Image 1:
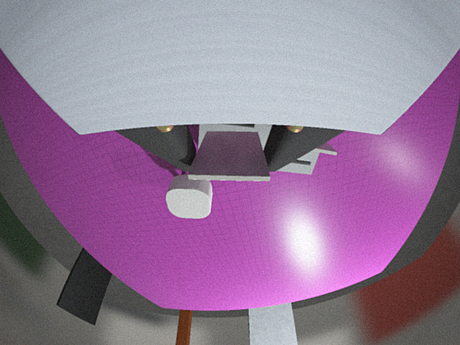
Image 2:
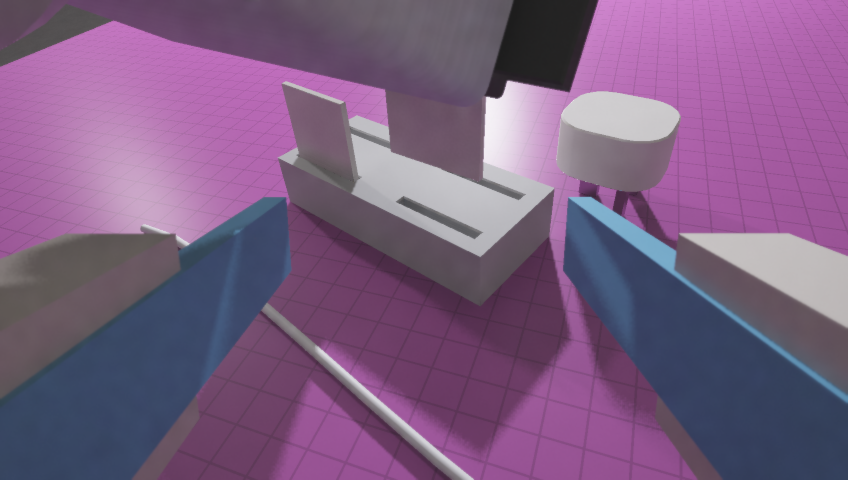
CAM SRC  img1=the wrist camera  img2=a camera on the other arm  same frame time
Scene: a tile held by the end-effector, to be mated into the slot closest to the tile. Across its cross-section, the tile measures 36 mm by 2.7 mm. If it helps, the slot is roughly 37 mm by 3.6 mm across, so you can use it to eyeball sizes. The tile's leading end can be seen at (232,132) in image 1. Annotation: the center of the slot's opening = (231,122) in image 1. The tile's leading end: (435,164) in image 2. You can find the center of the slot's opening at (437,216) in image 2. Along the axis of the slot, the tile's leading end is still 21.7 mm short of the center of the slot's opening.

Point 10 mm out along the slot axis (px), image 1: (231,126)
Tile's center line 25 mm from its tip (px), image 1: (231,147)
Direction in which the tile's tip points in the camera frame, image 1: [0.04, -0.54, 0.84]
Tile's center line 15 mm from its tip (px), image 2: (433,126)
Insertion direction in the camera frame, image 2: [0.06, 0.78, 0.63]
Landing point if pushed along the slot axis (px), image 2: (438,214)
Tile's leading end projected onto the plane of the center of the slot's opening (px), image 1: (231,123)

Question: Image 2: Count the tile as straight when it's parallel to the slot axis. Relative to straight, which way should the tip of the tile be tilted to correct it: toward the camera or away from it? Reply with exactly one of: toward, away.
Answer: toward

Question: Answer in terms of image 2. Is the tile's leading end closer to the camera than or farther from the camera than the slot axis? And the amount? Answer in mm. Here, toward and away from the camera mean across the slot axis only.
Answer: 1 mm farther

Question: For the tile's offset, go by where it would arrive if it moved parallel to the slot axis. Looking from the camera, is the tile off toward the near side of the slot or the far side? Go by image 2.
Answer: Far side

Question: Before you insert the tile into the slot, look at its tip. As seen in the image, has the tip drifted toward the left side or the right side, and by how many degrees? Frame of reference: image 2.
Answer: The left side, 1.6 degrees

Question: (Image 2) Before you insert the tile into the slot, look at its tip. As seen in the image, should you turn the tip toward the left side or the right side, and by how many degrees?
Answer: The right side, 1.6 degrees

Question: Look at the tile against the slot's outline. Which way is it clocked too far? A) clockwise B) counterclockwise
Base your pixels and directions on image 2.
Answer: B

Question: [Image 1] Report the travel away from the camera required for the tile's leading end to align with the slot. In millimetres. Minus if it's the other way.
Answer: -1

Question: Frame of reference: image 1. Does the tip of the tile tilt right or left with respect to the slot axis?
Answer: Right

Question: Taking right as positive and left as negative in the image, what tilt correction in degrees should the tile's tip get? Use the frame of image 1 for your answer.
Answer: -2.2°
